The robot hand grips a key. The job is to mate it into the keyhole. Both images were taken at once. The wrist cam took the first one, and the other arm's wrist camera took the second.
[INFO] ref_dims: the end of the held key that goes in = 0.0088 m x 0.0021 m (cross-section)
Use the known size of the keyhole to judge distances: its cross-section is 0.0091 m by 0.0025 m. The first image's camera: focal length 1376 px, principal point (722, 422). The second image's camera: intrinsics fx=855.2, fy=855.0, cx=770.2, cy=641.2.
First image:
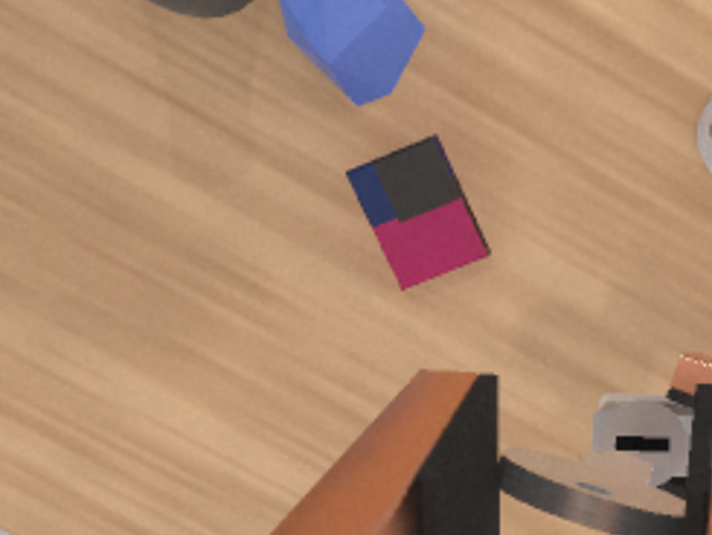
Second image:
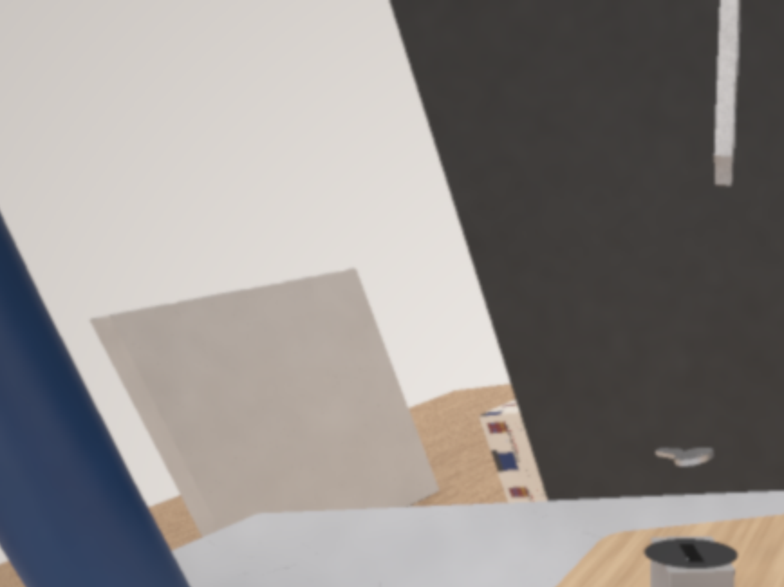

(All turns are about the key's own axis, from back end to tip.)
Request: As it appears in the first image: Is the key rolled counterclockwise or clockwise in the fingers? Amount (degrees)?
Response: clockwise, 15.8°

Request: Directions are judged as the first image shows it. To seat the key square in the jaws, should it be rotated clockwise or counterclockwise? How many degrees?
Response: counterclockwise, 15.8°

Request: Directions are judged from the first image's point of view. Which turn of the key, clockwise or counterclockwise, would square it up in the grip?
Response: counterclockwise
